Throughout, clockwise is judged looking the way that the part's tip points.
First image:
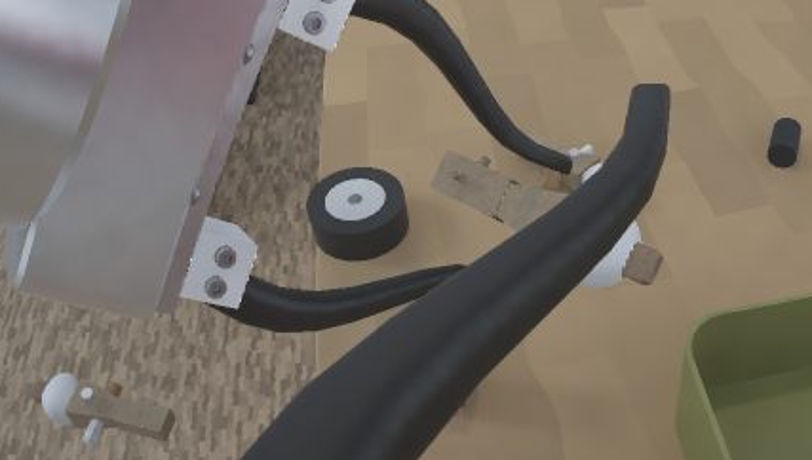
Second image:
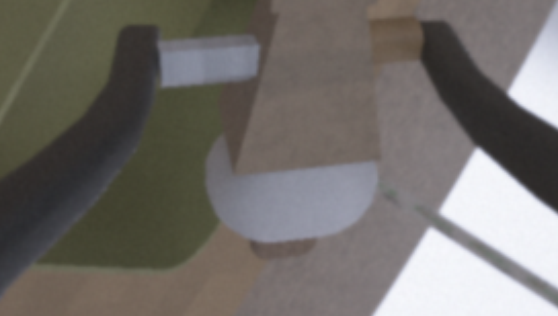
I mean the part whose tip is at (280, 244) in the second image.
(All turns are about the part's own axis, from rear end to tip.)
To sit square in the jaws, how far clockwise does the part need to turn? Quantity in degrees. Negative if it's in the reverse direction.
7.7
